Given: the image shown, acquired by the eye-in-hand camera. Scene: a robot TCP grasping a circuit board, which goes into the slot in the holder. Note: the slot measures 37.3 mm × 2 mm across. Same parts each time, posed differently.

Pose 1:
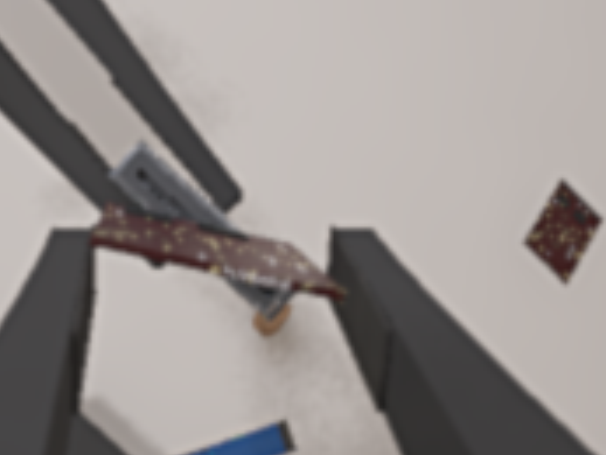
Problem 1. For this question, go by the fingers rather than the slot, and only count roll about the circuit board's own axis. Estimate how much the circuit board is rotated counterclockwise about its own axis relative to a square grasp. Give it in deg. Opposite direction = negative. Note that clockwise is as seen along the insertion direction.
-12

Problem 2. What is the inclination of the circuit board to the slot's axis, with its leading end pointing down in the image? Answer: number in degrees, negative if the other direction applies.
0

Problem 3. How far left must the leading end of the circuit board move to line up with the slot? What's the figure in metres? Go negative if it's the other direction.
-0.0017

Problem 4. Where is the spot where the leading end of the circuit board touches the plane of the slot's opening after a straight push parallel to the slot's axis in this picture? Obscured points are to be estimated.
(197, 222)

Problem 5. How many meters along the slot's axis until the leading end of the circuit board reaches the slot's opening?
Can't tell exactly from nearly end-on: probably 0.0000 to 0.0170 m. A side view would help.

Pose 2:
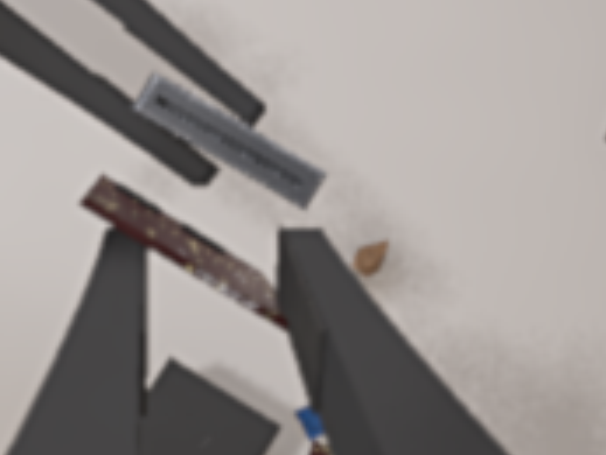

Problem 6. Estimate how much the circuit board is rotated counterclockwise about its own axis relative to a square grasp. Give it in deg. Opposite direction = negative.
-32

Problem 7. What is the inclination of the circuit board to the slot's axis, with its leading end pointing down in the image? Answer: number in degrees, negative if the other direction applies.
0

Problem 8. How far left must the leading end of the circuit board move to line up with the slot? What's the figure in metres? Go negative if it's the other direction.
-0.0084

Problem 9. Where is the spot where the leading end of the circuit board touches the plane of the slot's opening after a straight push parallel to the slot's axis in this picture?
(191, 213)

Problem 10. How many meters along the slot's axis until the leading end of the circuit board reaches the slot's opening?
Can't tell exactly from nearly end-on: probably 0.0140 to 0.0360 m. A side view would help.

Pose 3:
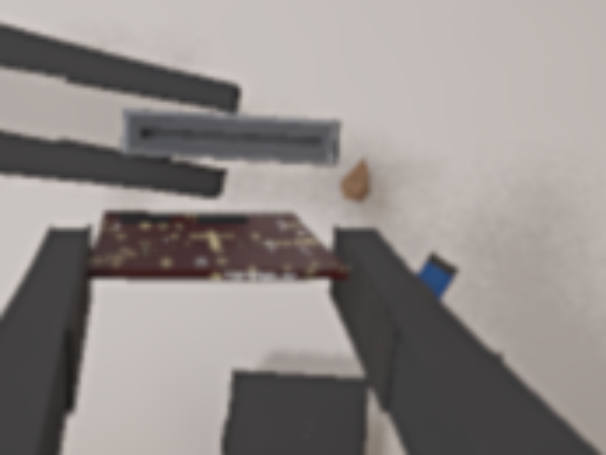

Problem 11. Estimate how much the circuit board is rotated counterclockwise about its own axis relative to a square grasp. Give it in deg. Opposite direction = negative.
0

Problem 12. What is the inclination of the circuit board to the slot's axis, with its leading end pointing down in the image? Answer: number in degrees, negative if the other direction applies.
-3

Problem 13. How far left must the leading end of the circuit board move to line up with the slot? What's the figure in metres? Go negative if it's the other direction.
-0.0073

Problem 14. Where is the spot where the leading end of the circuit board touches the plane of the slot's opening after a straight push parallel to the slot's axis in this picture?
(196, 210)

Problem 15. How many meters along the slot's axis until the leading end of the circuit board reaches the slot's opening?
Can't tell exactly from nearly end-on: probably 0.0000 to 0.0190 m. A side view would help.

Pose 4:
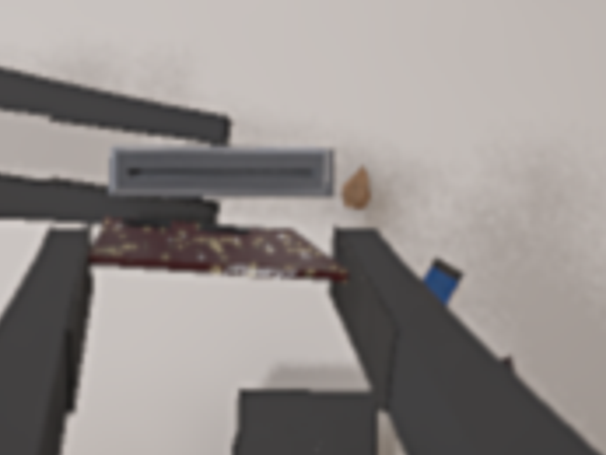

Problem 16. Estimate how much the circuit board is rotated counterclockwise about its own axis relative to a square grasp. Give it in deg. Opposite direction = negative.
-4

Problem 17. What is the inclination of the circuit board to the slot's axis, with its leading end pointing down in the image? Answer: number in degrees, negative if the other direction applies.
0

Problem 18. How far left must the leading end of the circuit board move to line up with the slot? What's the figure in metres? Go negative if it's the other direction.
-0.0047

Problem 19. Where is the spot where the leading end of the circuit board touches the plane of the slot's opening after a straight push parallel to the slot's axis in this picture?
(199, 224)

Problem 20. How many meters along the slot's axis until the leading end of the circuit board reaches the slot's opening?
Can't tell exactly from nearly end-on: probably 0.0000 to 0.0120 m. A side view would help.

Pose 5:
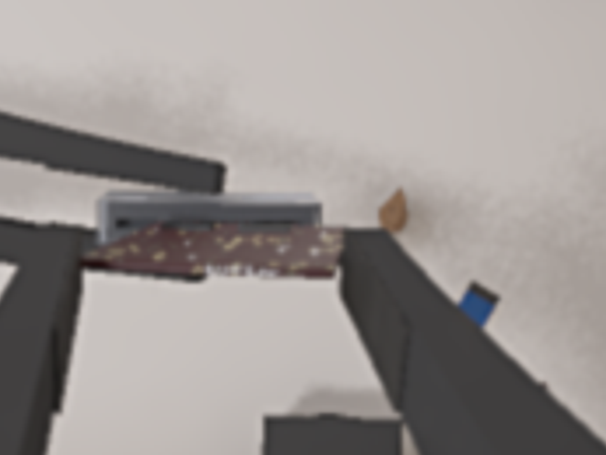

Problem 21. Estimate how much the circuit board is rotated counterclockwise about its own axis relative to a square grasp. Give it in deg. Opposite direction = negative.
0

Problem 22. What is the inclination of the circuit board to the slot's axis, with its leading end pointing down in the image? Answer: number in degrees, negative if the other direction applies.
0

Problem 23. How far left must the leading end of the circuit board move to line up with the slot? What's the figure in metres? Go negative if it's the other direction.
0.0090

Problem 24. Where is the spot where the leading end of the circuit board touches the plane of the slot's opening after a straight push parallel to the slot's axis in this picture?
(254, 225)

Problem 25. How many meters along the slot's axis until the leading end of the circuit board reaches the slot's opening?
Can't tell exactly from nearly end-on: probably 0.0000 to 0.0130 m. A side view would help.

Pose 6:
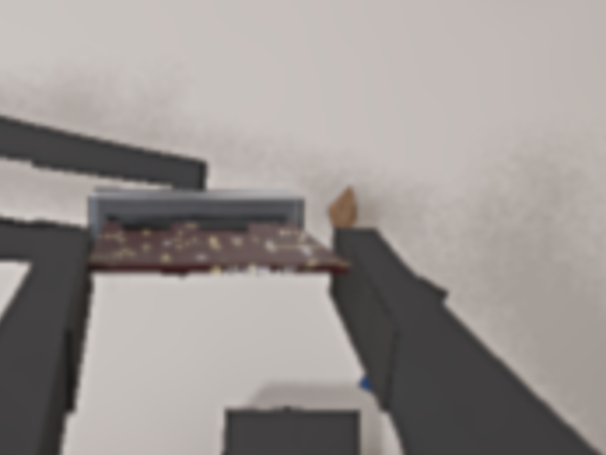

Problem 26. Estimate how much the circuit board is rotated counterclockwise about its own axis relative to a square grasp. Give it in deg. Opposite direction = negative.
0

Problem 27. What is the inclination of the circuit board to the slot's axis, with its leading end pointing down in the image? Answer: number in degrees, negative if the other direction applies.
0

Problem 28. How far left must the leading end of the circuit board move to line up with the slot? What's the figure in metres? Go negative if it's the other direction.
0.0000

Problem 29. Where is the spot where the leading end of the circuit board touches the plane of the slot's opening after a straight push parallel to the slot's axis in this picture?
(197, 220)

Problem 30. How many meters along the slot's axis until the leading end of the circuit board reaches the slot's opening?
Can't tell exactly from nearly end-on: probably 0.0000 to 0.0200 m. A side view would help.

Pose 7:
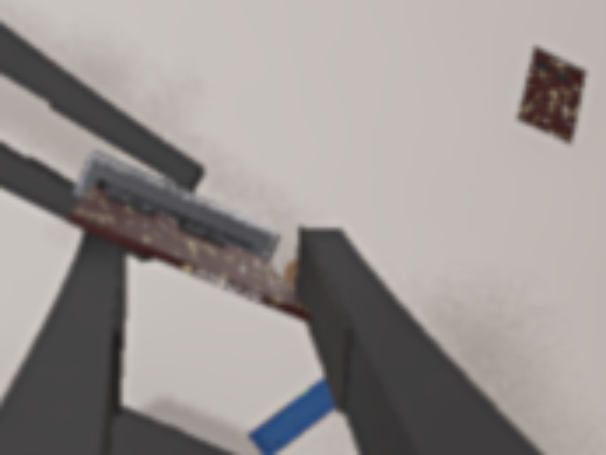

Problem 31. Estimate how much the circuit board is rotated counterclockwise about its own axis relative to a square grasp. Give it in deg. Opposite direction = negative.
-23

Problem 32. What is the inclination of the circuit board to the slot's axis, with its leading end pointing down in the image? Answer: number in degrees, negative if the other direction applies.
0

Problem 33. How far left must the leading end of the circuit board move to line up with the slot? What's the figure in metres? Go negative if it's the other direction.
-0.0001

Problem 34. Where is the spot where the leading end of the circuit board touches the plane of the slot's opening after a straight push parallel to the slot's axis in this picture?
(176, 216)

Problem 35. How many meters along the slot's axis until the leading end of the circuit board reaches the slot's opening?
Can't tell exactly from nearly end-on: probably 0.0060 to 0.0270 m. A side view would help.
